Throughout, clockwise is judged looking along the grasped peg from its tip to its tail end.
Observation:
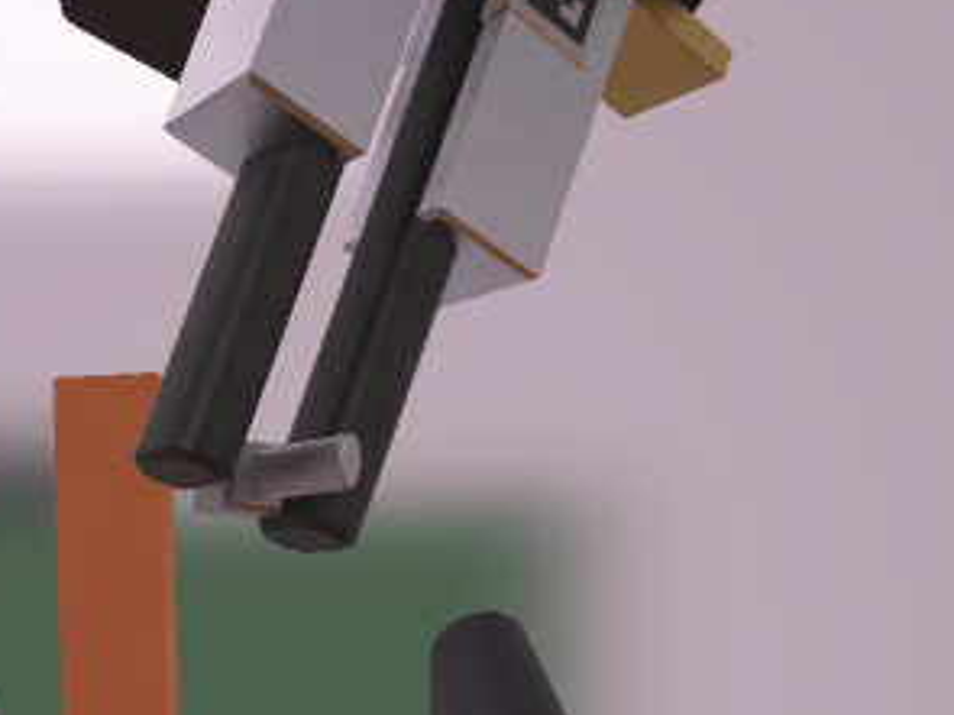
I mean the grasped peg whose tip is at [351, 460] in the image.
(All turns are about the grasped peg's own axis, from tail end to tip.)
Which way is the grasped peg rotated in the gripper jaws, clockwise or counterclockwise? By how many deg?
Counterclockwise, 19°
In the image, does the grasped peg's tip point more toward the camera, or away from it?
Toward
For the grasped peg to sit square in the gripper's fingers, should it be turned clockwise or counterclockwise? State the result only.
Clockwise
